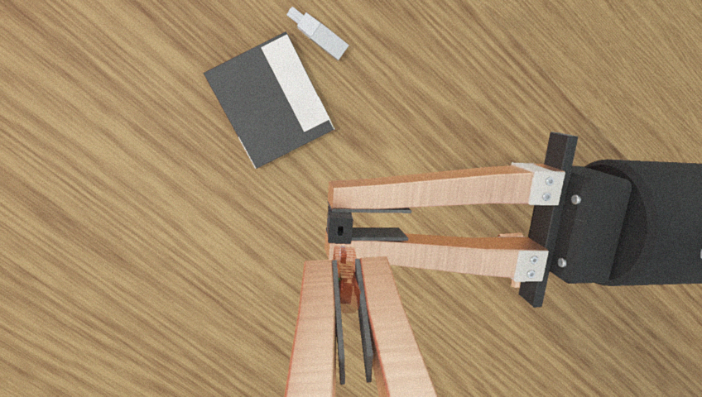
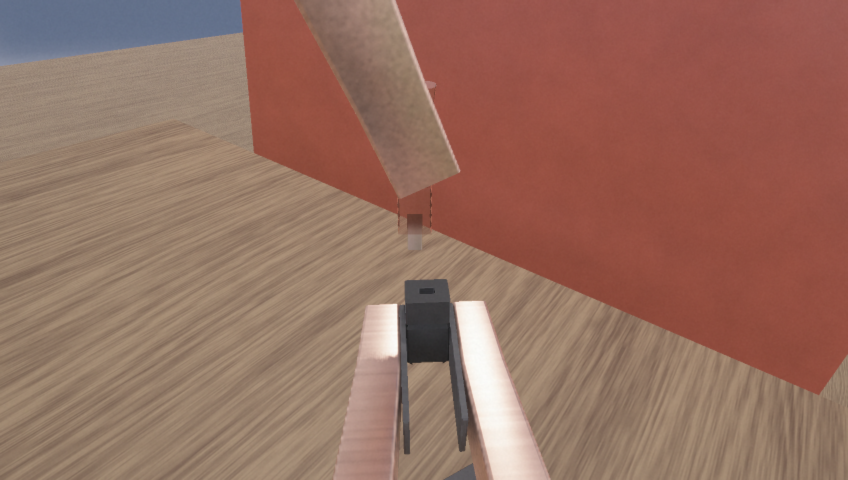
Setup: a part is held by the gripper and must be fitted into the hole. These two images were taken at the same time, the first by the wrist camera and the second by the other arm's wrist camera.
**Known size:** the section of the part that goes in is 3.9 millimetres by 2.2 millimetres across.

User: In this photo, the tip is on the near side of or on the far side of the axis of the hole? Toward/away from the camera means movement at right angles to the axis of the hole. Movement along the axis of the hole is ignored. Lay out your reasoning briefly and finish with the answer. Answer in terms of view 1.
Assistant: View 1: tip at (342, 249), hole at (340, 231)
View 2: tip at (414, 247), hole at (426, 290)
Let g be the gap along the axis, d the offset away from view 1's camera, and s the offset to the right in view 1
s ≈ -0.5 mm
In view 1 it looks 7.9 mm out along the axis: 0.35 g + 0.94 d = 7.9
In view 2 it looks 11.4 mm out along the axis: 0.8 g - 0.17 d - 0.58 s = 11.4
Solving: g = 14.5 mm, d = 3.0 mm
=> Far side

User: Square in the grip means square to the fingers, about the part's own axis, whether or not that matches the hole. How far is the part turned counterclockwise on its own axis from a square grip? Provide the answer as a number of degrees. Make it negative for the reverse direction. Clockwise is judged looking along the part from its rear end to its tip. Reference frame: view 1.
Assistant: -9

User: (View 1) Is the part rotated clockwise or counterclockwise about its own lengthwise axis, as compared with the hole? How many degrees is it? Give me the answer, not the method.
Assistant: 2° clockwise
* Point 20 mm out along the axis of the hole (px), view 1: (343, 247)
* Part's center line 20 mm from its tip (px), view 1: (345, 269)
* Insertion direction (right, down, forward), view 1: [-0.08, -0.27, 0.96]
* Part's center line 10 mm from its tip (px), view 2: (414, 214)
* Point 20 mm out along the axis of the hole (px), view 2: (426, 229)
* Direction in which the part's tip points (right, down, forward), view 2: [0.00, 0.85, 0.52]
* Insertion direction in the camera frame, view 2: [0.00, 0.85, 0.52]
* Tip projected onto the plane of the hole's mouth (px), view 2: (415, 291)
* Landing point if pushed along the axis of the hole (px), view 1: (340, 237)
